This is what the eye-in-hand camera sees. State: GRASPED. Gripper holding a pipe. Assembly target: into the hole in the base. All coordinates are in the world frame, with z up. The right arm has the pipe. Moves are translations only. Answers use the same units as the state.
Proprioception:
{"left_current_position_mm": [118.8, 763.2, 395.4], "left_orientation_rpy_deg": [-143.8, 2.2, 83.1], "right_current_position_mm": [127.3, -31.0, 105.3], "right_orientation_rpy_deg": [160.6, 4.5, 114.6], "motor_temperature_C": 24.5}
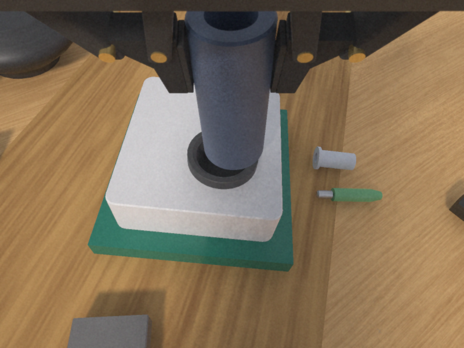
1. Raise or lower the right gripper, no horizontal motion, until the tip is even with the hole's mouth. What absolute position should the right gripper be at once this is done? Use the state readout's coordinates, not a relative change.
[127.3, -31.0, 86.1]
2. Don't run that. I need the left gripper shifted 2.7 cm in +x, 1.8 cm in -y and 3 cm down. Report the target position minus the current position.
[27.0, -18.0, -30.0]
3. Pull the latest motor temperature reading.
24.5 C
